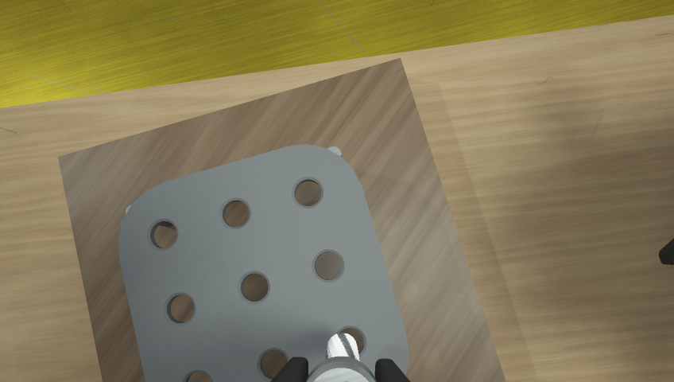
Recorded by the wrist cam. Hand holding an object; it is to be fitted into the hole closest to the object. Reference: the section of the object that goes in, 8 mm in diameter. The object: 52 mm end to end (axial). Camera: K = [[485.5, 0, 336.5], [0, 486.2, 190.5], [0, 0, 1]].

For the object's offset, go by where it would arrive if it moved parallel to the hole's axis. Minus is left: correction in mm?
2 mm
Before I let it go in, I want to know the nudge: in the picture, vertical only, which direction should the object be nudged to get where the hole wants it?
Down
